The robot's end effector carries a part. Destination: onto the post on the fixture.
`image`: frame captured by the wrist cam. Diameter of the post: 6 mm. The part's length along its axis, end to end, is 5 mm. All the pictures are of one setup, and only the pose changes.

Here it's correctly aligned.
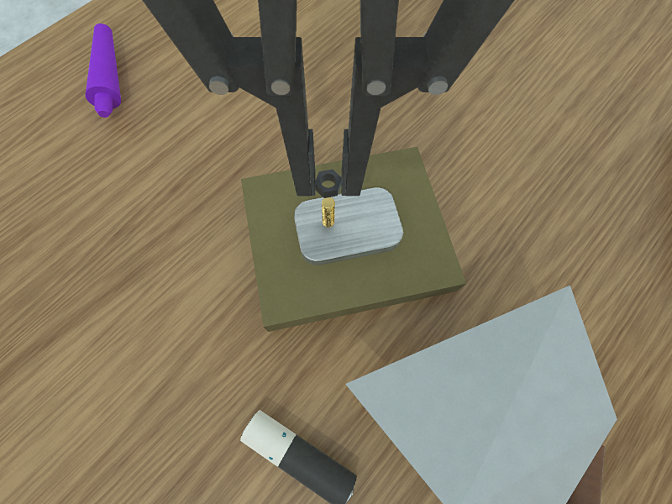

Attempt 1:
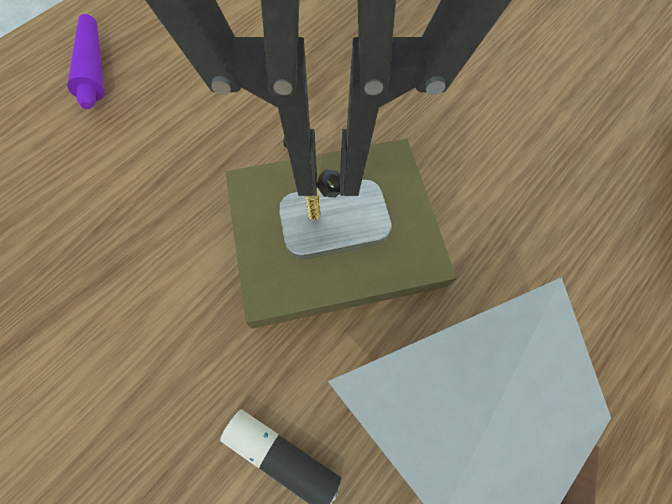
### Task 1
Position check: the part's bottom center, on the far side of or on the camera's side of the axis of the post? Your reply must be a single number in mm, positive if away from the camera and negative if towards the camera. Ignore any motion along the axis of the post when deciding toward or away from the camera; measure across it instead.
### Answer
-1

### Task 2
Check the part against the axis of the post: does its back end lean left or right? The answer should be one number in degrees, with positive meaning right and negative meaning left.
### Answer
31
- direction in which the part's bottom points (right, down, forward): [-0.51, 0.31, 0.80]
